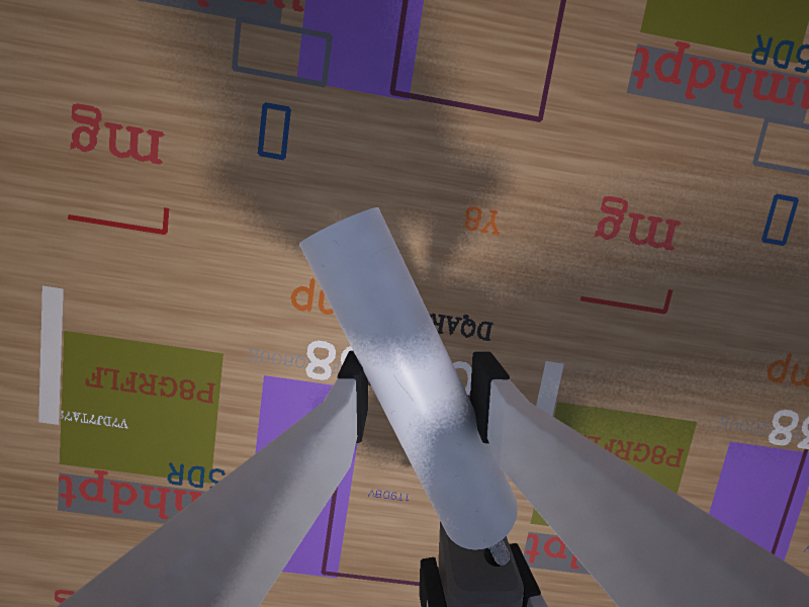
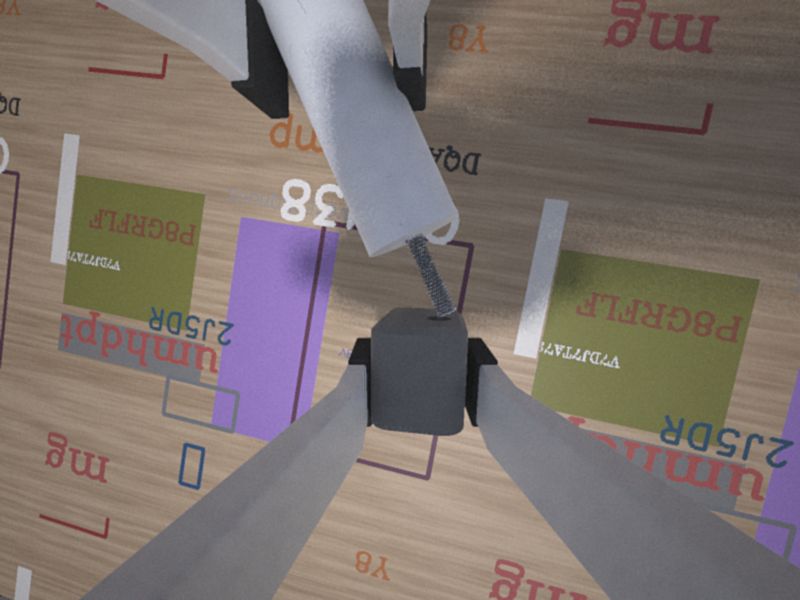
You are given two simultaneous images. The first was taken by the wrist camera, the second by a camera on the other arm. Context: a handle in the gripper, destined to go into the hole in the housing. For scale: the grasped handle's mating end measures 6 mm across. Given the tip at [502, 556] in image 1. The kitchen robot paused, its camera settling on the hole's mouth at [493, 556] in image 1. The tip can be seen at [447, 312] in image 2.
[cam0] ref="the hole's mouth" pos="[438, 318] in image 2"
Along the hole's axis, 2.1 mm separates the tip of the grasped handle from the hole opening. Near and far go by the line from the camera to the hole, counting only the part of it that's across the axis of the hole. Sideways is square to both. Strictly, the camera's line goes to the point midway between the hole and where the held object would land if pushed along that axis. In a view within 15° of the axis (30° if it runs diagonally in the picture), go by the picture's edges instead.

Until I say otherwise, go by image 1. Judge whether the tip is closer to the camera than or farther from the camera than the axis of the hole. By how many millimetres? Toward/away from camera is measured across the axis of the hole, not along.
0.8 mm closer
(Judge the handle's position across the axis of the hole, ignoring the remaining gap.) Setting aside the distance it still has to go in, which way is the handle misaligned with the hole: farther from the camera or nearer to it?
Nearer
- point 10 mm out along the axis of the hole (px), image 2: [440, 284]
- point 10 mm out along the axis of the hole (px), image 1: [495, 534]
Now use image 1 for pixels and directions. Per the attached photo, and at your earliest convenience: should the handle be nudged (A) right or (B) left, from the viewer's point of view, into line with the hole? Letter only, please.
B
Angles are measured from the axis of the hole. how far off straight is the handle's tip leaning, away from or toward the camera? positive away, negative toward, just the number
+11°
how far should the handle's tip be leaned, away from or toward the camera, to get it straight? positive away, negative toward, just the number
-11°
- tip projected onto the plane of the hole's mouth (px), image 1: [501, 561]
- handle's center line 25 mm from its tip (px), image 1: [477, 505]
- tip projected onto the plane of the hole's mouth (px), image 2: [446, 319]
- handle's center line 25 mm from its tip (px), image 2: [411, 232]
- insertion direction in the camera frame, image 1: [-0.01, 0.98, 0.20]
